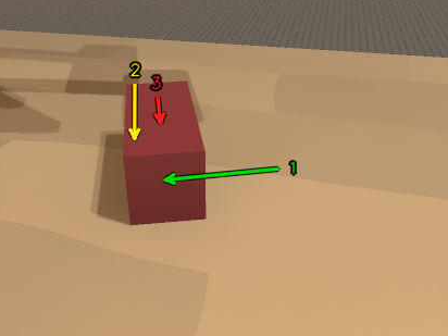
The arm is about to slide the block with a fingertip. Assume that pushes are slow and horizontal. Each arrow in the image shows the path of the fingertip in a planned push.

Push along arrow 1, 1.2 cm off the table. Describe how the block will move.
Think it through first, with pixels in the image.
The push goes from [277, 168] to [165, 179].
In the image, it goes mostly left.
The center of mass is at [162, 144].
The push's line passes below the center of mass.
Pushing left, below the center of mass, turns it clockwise.
Answer: It slides, and turns clockwise by about 25° (seen from above).
